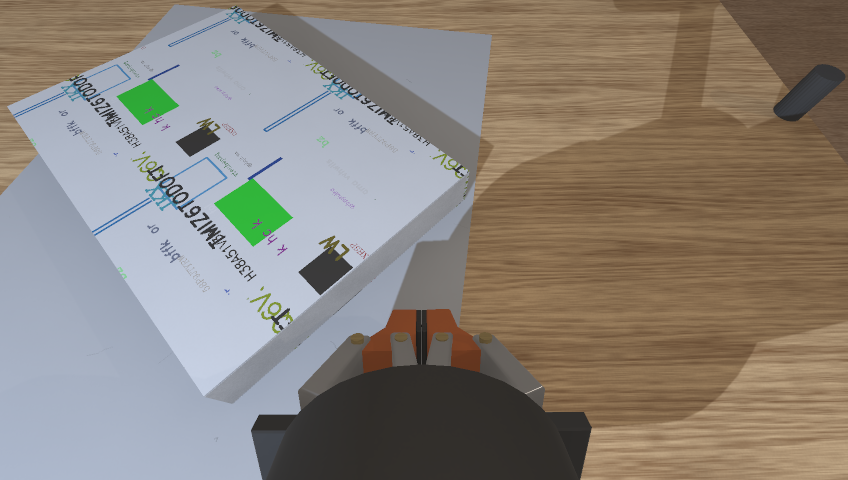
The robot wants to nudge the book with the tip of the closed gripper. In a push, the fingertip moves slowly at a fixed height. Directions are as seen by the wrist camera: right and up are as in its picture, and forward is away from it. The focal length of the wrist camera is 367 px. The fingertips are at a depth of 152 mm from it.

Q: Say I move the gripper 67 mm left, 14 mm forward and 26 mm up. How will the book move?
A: It slides, and turns clockwise by about 10° (seen from above).

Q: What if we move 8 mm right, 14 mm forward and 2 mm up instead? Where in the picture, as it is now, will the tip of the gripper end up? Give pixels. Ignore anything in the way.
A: (440, 319)

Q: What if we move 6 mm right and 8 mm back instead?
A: (435, 337)

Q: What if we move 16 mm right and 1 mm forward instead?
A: (459, 331)

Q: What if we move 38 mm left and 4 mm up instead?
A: (328, 321)
